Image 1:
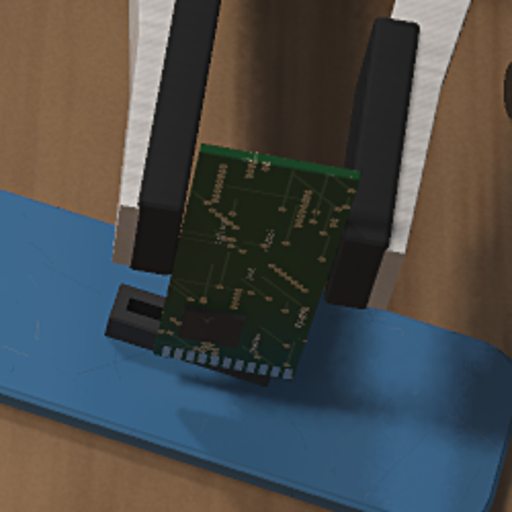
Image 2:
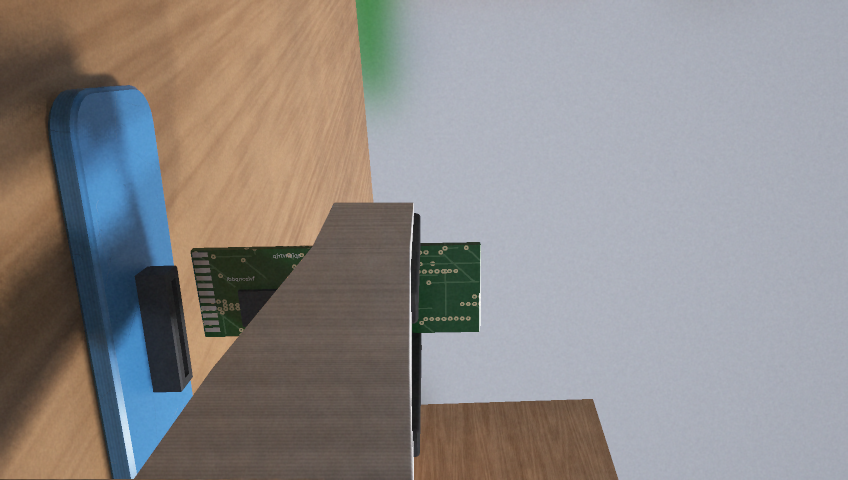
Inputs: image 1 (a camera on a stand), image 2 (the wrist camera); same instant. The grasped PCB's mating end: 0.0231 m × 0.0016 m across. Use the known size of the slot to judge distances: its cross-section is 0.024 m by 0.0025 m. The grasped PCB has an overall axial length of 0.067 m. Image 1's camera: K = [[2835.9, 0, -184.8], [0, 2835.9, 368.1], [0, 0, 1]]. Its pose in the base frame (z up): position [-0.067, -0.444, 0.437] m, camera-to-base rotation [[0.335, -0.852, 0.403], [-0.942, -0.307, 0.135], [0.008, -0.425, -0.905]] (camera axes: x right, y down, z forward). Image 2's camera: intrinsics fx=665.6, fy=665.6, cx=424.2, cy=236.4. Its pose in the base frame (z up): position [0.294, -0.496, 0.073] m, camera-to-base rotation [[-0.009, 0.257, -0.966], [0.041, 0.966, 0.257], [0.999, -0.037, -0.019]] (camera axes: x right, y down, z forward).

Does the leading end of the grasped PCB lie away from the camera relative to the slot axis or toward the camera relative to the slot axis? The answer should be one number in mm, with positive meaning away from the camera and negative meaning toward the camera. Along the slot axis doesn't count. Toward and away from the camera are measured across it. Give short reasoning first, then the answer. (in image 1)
Image 1: leading end at (223, 363), slot at (196, 325)
Image 2: leading end at (198, 293), slot at (180, 328)
Let g be the gap along the axis, d the offset away from image 1's camera, and s the offset to the right in image 1
s ≈ 6.0 mm
In image 1 it looks -4.8 mm out along the axis: 0.46 g + 0.89 d - 0.01 s = -4.8
In image 2 it looks 4.0 mm out along the axis: 0.93 g - 0.34 d - 0.14 s = 4.0
Solving: g = 2.7 mm, d = -6.7 mm
Answer: -6.7

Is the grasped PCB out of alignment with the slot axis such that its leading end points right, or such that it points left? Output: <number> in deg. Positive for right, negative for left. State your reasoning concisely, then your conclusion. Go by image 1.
Leading end at (223, 363)
50 mm back along its center line: (264, 218)
If it were straight, that would be at (269, 220)
The difference has a component of 5.8 px left
At about 6.8 px/mm, that's 5.8 / 6.8 = 0.9 mm
Its rear end leans asin(0.9 / 50) = 1° that way, so its leading end points right
Answer: 1

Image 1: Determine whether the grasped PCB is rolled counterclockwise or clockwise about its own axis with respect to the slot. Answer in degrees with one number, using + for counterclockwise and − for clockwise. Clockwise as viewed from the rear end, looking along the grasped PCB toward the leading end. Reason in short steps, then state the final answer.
Across its leading end, its midline runs from (153, 350) to (293, 376)
Matched to the slot, that would run from (155, 342) to (291, 384)
So it's rolled about 8° counterclockwise
Answer: 8
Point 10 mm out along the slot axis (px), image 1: (204, 298)
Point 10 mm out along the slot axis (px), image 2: (223, 327)
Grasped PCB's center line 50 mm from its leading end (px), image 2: (407, 289)
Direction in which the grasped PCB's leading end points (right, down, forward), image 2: [-1.00, 0.02, 0.01]
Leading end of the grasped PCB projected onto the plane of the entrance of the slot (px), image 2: (187, 294)
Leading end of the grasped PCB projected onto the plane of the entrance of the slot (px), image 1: (220, 370)

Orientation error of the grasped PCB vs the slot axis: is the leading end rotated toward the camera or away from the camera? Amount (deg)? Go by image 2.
0 degrees

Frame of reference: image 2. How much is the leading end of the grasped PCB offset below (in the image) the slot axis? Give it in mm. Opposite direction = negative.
-8.0
